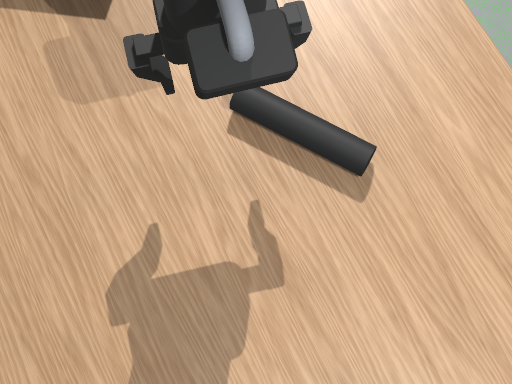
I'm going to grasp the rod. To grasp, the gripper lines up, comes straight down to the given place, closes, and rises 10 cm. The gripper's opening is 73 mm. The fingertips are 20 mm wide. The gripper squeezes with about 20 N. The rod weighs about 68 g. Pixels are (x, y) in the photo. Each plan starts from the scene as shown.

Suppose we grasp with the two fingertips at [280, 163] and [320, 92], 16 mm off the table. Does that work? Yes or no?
Yes

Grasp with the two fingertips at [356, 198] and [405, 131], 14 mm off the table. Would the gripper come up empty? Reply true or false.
true

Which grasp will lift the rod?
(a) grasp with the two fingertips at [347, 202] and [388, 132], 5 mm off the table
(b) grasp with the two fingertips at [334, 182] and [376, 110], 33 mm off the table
(a)

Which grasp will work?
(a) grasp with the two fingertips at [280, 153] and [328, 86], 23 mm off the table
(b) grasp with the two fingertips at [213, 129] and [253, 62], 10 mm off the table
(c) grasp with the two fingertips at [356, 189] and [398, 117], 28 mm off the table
(b)

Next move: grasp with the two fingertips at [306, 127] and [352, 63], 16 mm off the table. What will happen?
A finger hits the rod on the way in.

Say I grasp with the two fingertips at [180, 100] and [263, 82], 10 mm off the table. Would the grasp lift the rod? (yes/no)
no
